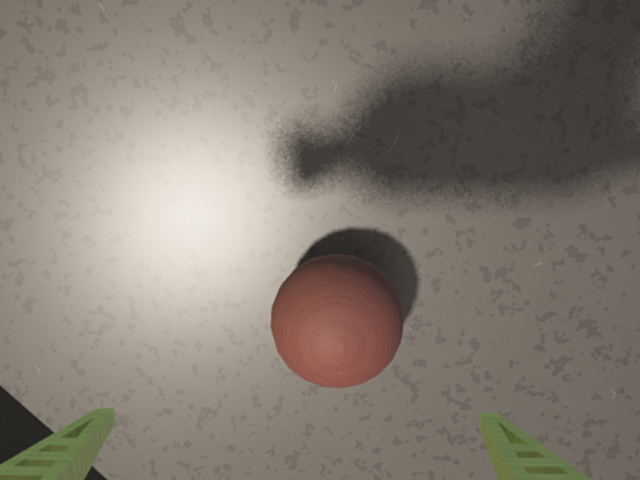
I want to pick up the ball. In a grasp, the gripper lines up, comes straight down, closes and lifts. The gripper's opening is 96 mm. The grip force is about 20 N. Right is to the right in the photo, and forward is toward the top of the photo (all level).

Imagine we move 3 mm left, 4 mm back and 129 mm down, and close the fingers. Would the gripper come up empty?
Yes.

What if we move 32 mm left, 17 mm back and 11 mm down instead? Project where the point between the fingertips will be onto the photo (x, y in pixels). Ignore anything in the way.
(187, 449)

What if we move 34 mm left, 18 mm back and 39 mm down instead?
(200, 402)

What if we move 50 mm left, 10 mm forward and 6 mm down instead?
(113, 371)

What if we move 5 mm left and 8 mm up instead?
(273, 434)

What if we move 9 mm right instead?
(331, 418)

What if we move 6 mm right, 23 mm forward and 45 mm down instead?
(321, 280)

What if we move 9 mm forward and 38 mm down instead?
(303, 329)
